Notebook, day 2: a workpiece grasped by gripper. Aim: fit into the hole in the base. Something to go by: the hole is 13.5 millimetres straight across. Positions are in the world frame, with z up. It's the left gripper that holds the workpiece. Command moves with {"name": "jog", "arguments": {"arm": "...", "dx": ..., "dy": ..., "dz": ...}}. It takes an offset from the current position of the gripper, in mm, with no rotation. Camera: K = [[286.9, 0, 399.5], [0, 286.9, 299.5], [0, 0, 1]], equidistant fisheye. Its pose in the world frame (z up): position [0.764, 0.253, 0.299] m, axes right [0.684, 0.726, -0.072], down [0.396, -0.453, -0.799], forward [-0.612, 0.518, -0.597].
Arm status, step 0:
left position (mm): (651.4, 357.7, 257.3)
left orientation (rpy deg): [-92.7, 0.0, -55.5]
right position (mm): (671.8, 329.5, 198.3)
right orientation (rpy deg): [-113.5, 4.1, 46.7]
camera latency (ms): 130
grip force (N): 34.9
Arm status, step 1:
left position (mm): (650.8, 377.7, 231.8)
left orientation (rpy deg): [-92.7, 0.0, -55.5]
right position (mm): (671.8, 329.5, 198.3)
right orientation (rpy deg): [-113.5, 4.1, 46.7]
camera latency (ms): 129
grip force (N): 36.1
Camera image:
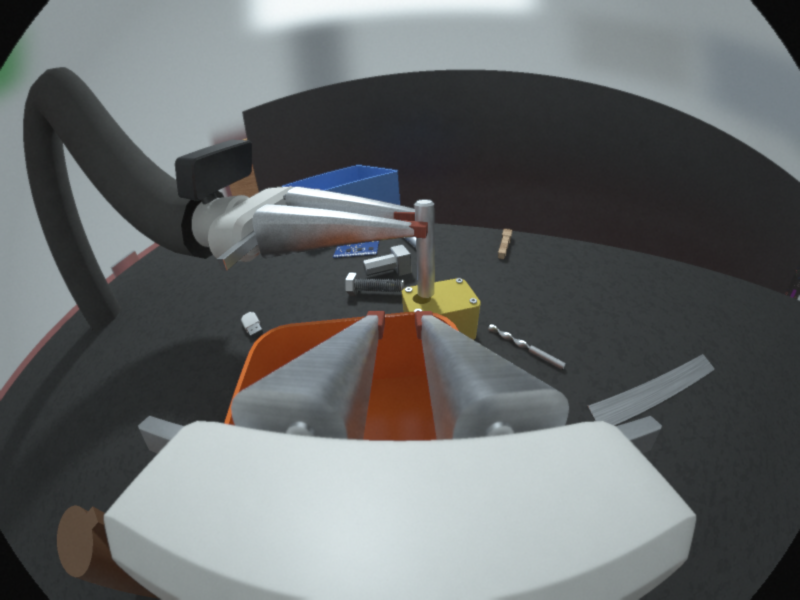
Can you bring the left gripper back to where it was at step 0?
{"name": "jog", "arguments": {"arm": "left", "dx": 0.6, "dy": -20.0, "dz": 25.5}}
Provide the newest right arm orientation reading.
[-113.5, 4.1, 46.7]
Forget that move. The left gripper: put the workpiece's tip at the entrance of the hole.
{"name": "jog", "arguments": {"arm": "left", "dx": -2.6, "dy": -1.7, "dz": -3.4}}
